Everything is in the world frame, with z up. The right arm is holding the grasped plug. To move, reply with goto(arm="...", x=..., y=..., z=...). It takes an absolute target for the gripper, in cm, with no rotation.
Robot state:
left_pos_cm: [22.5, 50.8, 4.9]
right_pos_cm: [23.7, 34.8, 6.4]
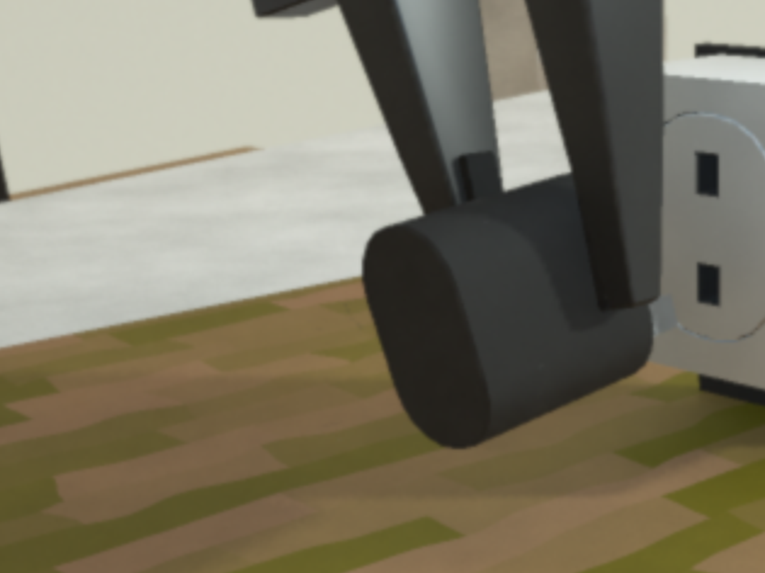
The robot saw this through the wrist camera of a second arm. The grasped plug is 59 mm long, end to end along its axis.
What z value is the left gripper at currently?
4.9
